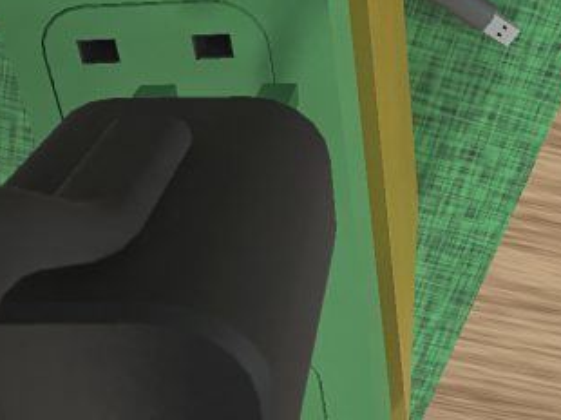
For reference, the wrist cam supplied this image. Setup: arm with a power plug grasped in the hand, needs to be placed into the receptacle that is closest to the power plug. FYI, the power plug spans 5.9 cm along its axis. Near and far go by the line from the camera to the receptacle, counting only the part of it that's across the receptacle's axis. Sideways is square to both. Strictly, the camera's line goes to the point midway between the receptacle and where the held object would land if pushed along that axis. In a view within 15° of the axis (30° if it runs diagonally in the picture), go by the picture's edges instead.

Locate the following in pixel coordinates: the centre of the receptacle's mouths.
(165, 92)

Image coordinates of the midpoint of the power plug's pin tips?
(227, 136)

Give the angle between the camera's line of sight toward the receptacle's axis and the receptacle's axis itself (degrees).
36°

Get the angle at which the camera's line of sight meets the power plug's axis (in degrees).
37°

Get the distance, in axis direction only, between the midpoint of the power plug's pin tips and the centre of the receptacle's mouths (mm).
8.1 mm

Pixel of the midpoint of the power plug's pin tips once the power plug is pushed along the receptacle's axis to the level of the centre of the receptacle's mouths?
(239, 113)

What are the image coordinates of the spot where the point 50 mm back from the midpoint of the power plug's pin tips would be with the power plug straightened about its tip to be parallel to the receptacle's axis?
(108, 373)

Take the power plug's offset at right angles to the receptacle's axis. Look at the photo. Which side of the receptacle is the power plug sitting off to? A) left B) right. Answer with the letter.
B

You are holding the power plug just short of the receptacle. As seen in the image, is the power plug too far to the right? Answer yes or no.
Yes

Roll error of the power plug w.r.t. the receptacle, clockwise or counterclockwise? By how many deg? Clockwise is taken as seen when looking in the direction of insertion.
Clockwise, 2°

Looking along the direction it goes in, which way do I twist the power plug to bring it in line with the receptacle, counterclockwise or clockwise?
Twist it 2° counterclockwise.

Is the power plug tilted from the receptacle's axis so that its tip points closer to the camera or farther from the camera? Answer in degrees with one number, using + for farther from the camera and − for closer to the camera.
0
